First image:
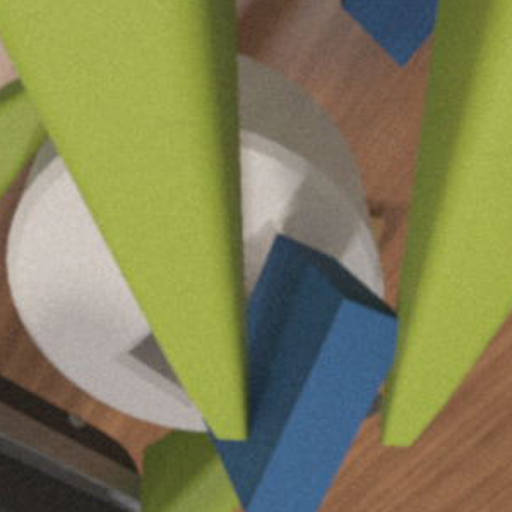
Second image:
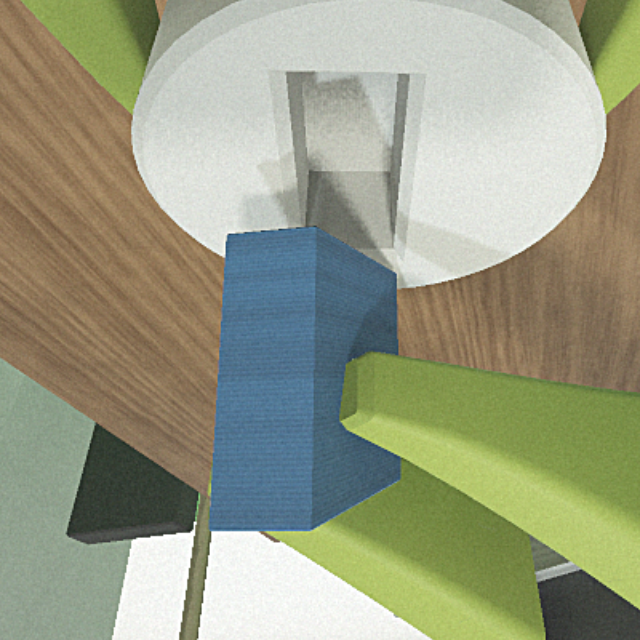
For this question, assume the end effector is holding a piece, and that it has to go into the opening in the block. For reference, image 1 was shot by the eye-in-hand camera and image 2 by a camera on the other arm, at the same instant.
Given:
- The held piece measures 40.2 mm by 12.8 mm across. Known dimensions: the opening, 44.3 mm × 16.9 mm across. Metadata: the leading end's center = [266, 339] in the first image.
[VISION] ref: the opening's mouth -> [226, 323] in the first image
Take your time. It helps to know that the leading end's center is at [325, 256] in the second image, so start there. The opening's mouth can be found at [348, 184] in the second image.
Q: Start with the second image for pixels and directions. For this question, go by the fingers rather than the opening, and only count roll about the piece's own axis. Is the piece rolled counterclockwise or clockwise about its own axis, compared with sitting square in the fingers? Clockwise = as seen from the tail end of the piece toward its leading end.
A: Clockwise
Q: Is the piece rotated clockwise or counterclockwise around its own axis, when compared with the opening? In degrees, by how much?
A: Counterclockwise, 19 degrees
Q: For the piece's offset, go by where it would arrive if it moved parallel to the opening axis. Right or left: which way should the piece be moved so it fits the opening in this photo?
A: right
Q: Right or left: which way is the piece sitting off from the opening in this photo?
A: left
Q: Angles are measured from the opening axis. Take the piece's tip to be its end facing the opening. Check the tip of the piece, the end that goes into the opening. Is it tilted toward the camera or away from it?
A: Toward the camera
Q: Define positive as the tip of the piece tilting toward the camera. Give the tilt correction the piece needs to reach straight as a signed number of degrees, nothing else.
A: -21
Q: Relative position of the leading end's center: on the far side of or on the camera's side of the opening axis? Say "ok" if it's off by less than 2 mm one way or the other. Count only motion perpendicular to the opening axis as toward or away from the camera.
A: Far side
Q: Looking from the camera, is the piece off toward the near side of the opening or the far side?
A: Far side
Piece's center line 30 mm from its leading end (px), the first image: [314, 407]
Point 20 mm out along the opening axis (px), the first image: [225, 388]
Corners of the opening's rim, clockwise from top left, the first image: [126, 359], [272, 231], [331, 286], [189, 399]
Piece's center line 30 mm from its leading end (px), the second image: [323, 458]
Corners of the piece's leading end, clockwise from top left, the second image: [226, 233], [316, 225], [396, 272], [332, 277]
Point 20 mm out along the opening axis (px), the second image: [347, 295]
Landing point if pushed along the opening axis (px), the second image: [327, 212]
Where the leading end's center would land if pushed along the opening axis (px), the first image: [265, 312]
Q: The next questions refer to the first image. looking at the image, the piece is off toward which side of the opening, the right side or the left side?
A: the right side
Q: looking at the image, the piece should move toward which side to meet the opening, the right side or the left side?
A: the left side
